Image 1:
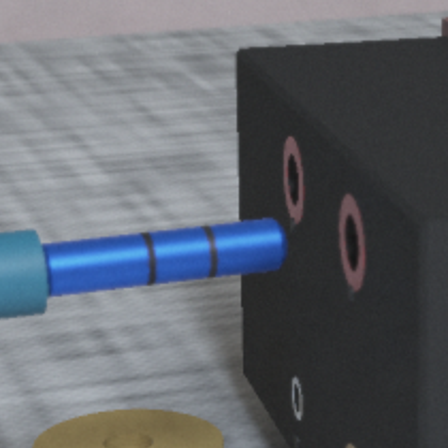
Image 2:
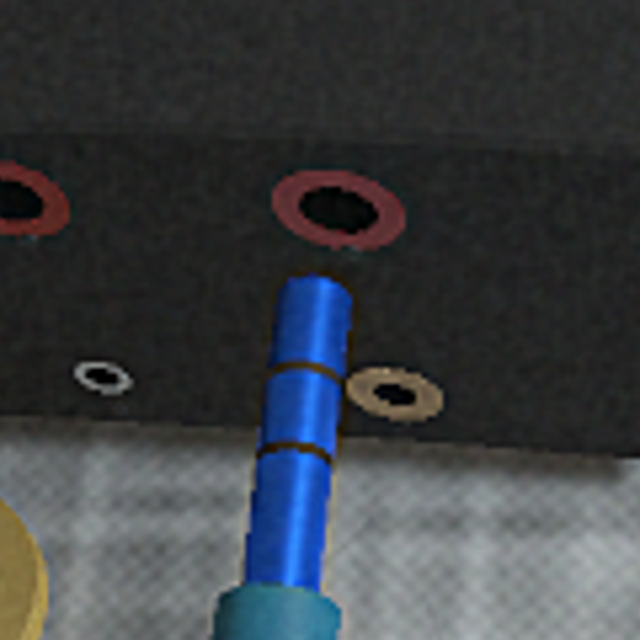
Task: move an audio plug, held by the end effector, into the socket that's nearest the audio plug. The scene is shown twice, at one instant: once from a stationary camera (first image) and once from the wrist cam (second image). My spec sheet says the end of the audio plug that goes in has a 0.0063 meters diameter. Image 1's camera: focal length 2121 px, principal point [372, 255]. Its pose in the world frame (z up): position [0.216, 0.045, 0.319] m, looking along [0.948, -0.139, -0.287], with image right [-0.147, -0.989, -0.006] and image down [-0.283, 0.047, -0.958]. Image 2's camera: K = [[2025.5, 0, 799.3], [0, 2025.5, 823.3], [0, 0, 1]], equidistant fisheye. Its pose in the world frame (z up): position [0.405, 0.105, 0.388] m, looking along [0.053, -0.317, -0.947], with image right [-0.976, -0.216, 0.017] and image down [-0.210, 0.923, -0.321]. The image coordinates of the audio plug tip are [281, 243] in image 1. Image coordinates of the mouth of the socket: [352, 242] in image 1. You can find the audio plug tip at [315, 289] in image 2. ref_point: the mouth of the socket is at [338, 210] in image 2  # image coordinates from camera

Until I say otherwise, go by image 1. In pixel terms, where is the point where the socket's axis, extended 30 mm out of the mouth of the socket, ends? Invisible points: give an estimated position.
[108, 262]
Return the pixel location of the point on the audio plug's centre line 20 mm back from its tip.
[121, 261]
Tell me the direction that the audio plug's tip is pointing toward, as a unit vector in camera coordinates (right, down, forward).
[0.93, -0.11, 0.34]
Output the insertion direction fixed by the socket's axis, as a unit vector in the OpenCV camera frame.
[0.97, -0.08, 0.25]
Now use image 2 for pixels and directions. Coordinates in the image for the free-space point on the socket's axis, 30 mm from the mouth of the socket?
[263, 512]
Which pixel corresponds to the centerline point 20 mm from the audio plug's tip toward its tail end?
[290, 497]
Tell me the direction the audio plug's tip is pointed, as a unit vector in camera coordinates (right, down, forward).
[0.00, -0.95, 0.32]
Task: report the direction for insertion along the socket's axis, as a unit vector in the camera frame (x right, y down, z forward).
[0.10, -0.94, 0.32]
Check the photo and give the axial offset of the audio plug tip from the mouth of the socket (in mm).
8.9
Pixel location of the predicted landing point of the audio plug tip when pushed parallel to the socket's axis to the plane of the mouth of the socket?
[337, 205]
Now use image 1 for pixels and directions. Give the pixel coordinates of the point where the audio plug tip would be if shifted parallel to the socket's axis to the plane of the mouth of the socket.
[352, 237]
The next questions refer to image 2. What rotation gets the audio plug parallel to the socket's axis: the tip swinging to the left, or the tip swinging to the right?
Right
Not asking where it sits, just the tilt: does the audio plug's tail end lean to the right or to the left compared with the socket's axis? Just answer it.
Right
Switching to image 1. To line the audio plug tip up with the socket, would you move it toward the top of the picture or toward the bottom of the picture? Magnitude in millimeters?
0.6 mm down
